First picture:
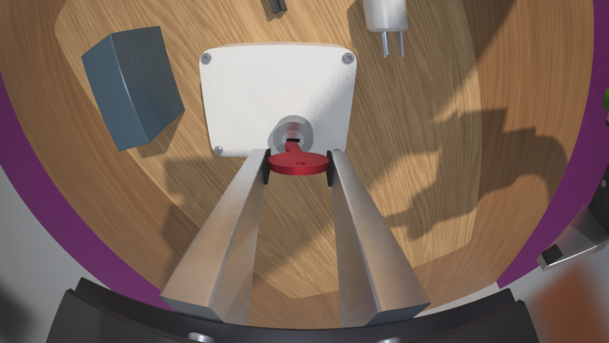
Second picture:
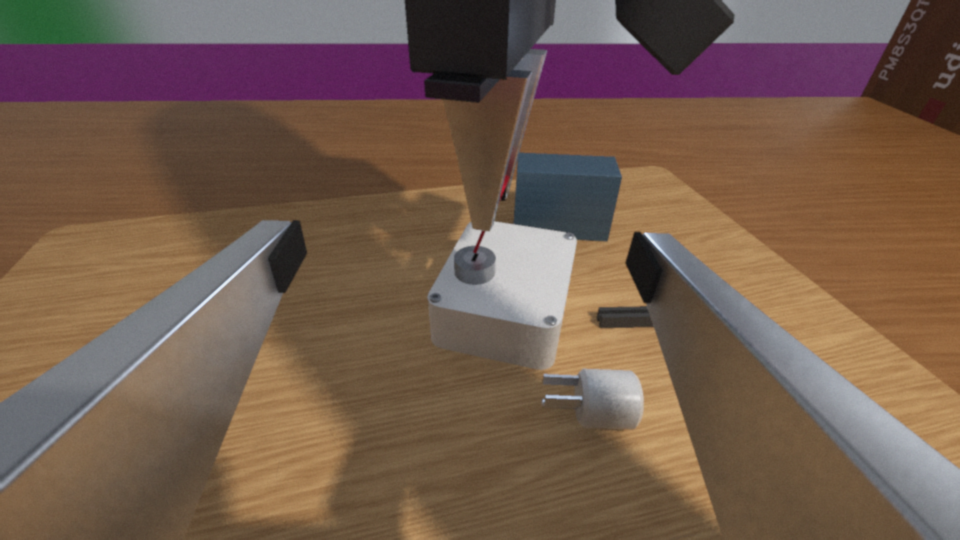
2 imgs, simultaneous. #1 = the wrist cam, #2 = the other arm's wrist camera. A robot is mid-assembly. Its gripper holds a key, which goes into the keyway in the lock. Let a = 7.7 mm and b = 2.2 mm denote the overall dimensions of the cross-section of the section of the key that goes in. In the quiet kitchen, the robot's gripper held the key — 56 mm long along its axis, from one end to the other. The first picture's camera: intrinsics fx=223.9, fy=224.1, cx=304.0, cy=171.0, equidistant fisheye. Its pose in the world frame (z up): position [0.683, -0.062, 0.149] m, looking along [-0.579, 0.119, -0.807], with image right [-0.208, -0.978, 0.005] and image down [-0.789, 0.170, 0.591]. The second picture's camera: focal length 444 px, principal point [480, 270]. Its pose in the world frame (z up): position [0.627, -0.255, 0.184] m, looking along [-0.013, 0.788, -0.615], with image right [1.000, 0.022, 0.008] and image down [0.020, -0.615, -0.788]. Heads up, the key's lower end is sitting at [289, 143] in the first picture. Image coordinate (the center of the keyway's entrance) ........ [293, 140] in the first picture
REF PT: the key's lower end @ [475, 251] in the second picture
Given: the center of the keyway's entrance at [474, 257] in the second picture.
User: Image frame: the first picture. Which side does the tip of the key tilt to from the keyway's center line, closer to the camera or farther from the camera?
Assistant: farther

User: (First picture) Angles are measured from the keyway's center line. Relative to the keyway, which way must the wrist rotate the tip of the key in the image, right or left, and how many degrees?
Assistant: Right, 6 degrees

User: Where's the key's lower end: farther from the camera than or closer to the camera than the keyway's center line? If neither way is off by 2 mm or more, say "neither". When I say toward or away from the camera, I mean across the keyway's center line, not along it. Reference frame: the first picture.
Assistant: neither

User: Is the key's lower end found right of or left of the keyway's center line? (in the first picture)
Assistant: left

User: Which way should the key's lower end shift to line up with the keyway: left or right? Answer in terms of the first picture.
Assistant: right
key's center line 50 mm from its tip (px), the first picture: [300, 166]
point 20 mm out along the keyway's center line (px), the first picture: [291, 157]
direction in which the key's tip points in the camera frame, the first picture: [-0.15, -0.31, 0.94]
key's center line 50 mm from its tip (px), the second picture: [501, 189]
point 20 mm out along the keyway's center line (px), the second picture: [474, 229]
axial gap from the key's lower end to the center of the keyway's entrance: 2.8 mm
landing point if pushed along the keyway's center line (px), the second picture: [475, 255]
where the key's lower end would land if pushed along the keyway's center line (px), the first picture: [290, 140]
